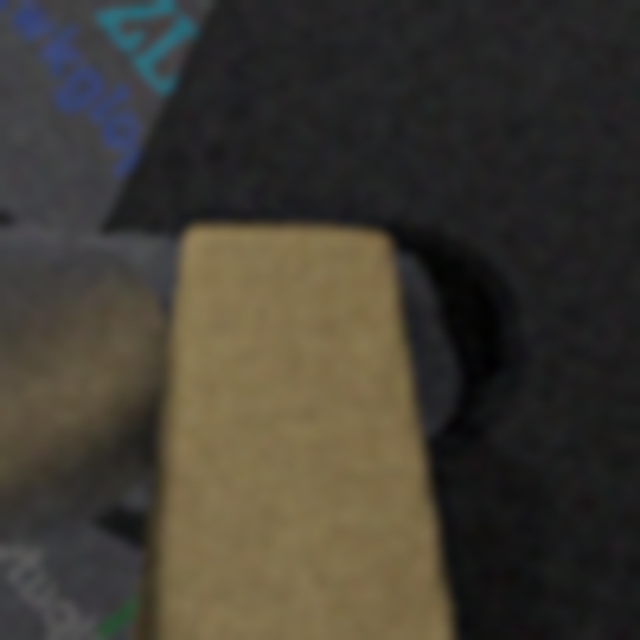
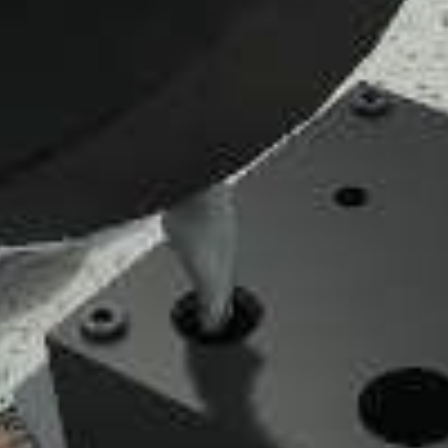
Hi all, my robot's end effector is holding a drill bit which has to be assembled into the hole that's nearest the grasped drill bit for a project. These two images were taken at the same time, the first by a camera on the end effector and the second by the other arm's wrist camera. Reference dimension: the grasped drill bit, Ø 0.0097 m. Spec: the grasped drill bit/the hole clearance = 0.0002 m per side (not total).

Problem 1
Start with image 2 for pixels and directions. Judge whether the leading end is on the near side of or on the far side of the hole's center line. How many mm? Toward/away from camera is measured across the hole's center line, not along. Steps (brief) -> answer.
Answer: Leading end at (216, 310), hole at (217, 314)
Gap along the axis ≈ 0.7 mm
Pushed straight in, it lands at (217, 314)
Its miss has a component of 0.1 px to the far side
Scale that way ≈ 4.96 px/mm
Offset = 0.1 / 4.96 = 0.0 mm
Final answer: 0.0 mm
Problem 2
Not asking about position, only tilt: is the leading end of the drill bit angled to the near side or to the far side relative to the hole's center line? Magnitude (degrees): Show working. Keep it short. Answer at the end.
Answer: Leading end at (216, 310)
10 mm back along its center line: (204, 248)
If it were straight, that would be at (211, 253)
The difference has a component of 5.5 px to the far side
At about 4.9 px/mm, that's 5.5 / 4.9 = 1.1 mm
Its back end leans asin(1.1 / 10) = 6° that way, so its leading end points to the near side
Final answer: 6° to the near side
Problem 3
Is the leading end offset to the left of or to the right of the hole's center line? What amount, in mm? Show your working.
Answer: Leading end at (216, 310), hole at (217, 314)
Gap along the axis ≈ 0.7 mm
Pushed straight in, it lands at (217, 314)
Its miss has a component of 0.4 px left
Scale that way ≈ 7.6 px/mm
Offset = 0.4 / 7.6 = 0.1 mm
Final answer: 0.1 mm left
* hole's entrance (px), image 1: (402, 345)
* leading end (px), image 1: (400, 346)
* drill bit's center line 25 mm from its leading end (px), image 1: (282, 357)
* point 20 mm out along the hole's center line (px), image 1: (359, 394)
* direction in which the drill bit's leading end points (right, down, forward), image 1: [0.13, 0.09, 0.99]
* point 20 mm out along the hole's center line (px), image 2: (206, 195)
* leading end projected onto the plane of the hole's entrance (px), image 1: (401, 345)
